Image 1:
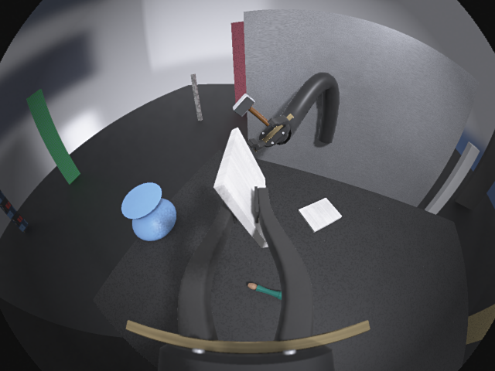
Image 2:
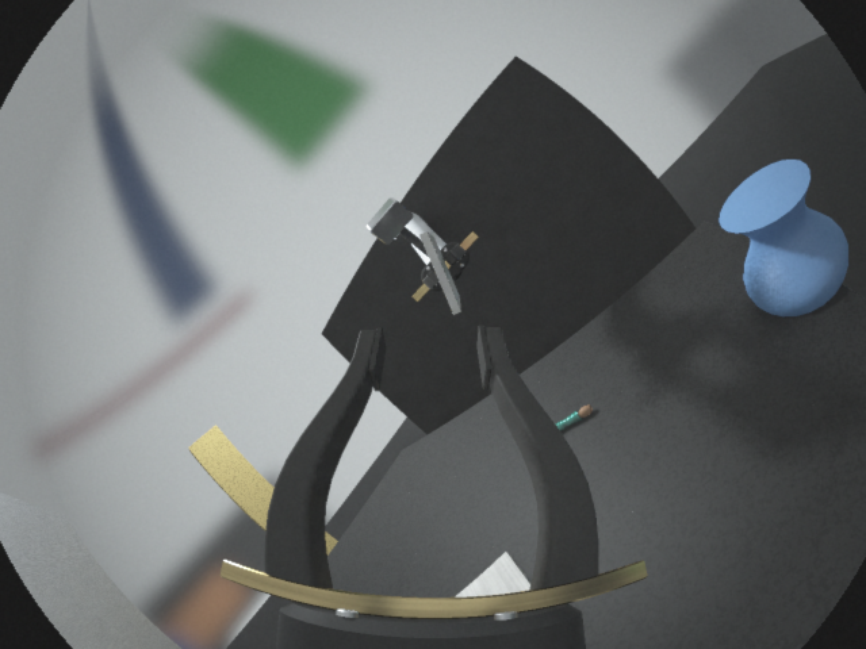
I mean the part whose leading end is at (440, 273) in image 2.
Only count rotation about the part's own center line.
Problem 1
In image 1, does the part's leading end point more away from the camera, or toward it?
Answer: away

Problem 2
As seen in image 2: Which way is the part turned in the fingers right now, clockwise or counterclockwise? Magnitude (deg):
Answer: clockwise, 24°

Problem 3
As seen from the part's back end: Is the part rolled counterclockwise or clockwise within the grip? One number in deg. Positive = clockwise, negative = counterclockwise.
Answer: -24
